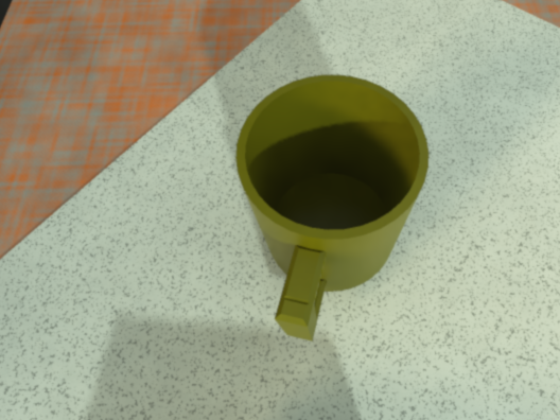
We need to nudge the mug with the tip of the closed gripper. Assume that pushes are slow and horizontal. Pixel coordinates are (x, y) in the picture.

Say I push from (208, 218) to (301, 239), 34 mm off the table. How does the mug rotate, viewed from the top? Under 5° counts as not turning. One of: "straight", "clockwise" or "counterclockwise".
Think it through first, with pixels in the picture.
In the picture, it goes mostly right.
The center of mass is at (328, 212).
The push's line passes below the center of mass.
Pushing right, below the center of mass, turns it counterclockwise.
Answer: counterclockwise
